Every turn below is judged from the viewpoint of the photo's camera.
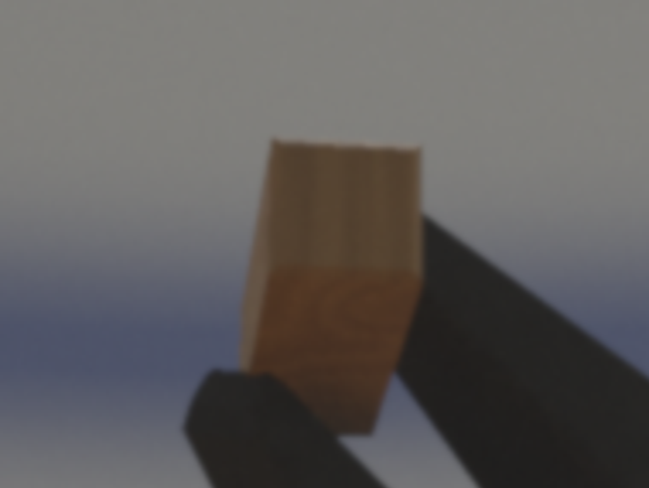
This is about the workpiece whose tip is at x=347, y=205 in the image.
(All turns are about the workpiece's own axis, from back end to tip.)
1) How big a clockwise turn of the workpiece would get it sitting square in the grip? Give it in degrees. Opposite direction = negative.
+27
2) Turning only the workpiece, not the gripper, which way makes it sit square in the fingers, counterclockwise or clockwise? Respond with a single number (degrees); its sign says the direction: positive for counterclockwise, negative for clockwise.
-27
